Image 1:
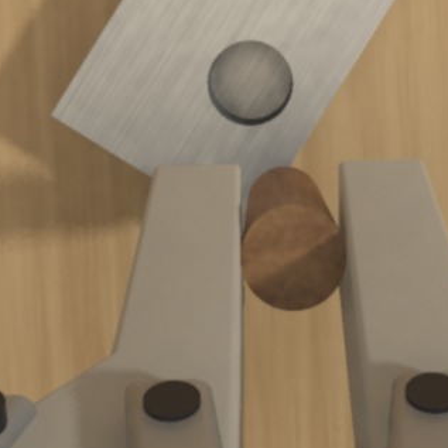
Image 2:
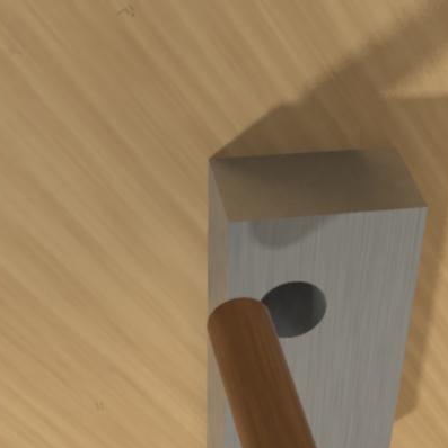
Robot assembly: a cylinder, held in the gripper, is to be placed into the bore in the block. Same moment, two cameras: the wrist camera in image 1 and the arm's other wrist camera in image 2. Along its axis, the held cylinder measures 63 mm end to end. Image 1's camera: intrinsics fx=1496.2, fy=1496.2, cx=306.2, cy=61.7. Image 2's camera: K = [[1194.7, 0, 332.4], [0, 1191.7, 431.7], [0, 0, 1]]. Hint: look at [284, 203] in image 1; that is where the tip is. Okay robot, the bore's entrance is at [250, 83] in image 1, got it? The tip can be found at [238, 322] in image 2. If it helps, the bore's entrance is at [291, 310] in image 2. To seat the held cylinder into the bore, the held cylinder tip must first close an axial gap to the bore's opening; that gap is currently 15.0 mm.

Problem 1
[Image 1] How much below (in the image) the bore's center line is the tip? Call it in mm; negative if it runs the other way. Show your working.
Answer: Tip at [284, 203], bore at [250, 83]
Gap along the axis ≈ 15.0 mm
Pushed straight in, it lands at [283, 190]
Its miss has a component of 107.6 px toward the bottom of the picture
Scale that way ≈ 6.72 px/mm
Offset = 107.6 / 6.72 = 16.0 mm
Answer: 16.0
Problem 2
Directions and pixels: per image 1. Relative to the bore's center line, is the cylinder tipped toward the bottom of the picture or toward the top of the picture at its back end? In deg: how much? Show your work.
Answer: Tip at [284, 203]
50 mm back along its center line: [291, 243]
If it were straight, that would be at [291, 263]
The difference has a component of 19.9 px toward the top of the picture
At about 9.46 px/mm, that's 19.9 / 9.46 = 2.1 mm
Its back end leans asin(2.1 / 50) = 2° that way, so its tip points toward the bottom of the picture
Answer: 2° up
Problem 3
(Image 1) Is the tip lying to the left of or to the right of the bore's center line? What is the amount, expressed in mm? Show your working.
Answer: Tip at [284, 203], bore at [250, 83]
Gap along the axis ≈ 15.0 mm
Pushed straight in, it lands at [283, 190]
Its miss has a component of 32.8 px to the right
Scale that way ≈ 6.74 px/mm
Offset = 32.8 / 6.74 = 4.9 mm
Answer: 4.9 mm right
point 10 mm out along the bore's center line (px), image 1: [249, 86]
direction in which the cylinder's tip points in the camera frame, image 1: [-0.03, 0.01, 1.00]
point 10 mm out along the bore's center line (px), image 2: [304, 346]
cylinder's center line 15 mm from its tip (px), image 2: [259, 387]
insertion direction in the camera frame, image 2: [-0.24, -0.69, 0.68]
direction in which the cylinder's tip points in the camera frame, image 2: [-0.26, -0.71, 0.65]
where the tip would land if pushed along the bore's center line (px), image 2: [221, 265]
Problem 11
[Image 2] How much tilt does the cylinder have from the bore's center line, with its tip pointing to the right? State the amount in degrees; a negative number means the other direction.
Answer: -1
